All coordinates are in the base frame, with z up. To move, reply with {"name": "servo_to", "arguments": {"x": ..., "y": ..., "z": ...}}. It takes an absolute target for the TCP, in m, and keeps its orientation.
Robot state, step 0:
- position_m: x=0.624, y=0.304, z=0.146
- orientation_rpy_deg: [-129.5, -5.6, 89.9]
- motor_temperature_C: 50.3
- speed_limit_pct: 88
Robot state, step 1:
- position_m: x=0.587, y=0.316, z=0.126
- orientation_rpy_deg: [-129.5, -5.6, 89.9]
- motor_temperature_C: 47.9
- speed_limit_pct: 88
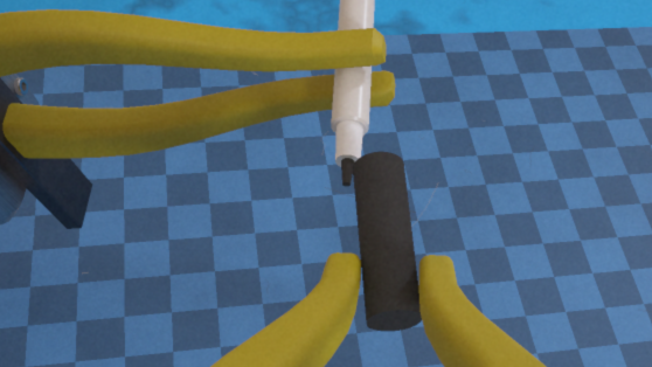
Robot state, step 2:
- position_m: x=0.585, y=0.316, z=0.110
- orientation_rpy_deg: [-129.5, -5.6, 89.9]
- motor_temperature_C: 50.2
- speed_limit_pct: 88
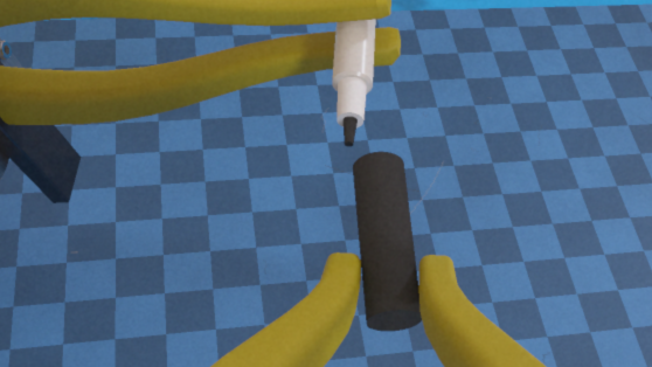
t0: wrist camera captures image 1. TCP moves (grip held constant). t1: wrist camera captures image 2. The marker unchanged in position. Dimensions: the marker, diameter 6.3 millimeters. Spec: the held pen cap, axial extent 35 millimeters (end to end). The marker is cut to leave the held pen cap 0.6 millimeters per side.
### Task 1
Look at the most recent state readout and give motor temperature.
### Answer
50.2 C
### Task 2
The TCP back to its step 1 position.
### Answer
{"name": "servo_to", "arguments": {"x": 0.587, "y": 0.316, "z": 0.126}}
